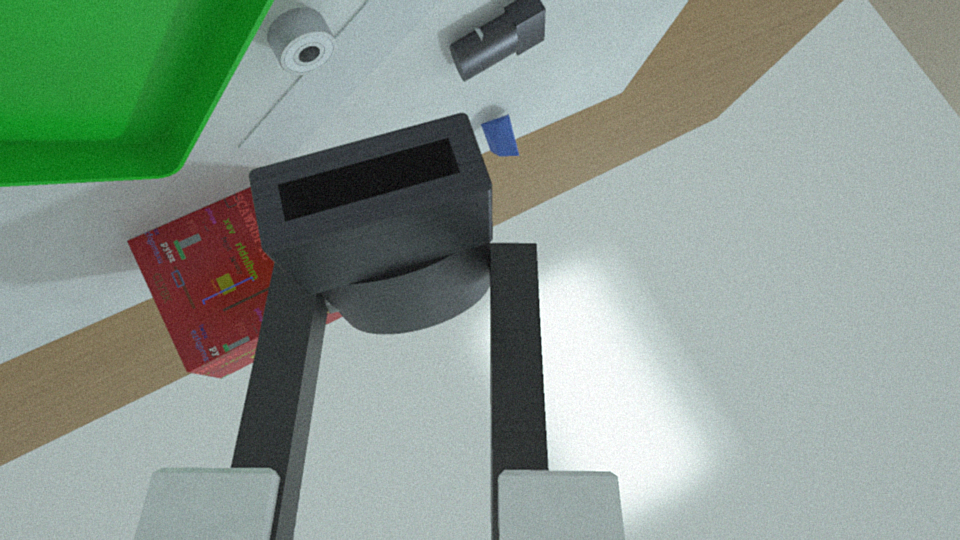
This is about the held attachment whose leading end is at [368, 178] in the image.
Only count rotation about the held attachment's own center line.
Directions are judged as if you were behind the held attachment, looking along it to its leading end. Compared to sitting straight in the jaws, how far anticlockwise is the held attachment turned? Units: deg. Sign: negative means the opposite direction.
-17.4
